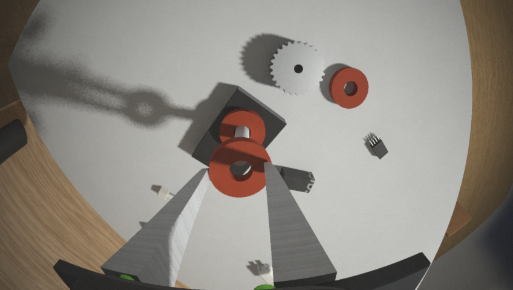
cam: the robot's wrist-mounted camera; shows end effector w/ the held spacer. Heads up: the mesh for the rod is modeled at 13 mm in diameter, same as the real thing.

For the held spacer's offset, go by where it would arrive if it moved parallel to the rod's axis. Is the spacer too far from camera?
Yes
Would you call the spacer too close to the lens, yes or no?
No
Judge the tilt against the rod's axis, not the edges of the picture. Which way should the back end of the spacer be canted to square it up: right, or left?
It should be canted left.
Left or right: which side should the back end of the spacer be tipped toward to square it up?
Left
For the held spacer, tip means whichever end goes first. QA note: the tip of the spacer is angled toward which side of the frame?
Left
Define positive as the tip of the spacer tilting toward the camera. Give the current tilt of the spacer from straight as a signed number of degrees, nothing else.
-7
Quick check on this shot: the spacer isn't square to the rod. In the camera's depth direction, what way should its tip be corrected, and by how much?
Toward the camera, 7°
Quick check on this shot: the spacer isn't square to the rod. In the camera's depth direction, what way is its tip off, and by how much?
Away from the camera, 7°
